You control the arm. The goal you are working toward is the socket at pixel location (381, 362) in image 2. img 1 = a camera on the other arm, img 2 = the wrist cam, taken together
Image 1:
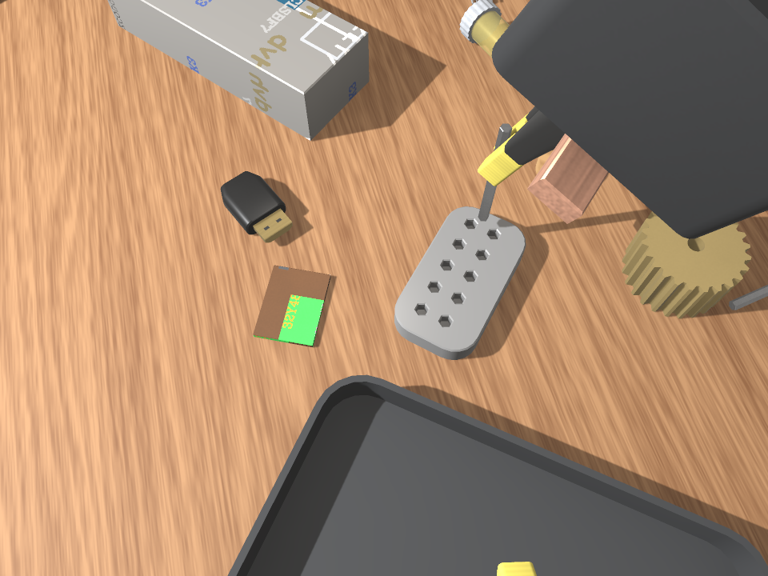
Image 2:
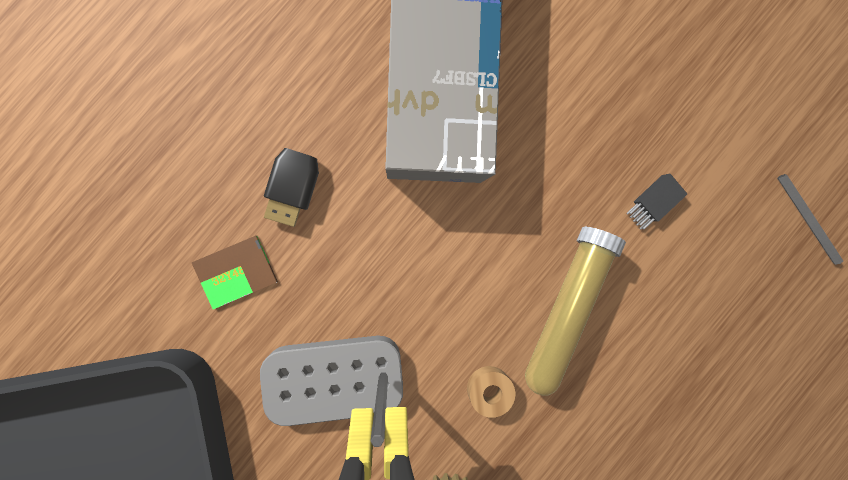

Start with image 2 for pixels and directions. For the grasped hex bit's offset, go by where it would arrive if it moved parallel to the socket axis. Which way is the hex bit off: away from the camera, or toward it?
away

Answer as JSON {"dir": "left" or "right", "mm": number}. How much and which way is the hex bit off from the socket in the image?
{"dir": "right", "mm": 2}

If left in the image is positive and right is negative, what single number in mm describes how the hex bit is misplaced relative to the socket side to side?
-2 mm
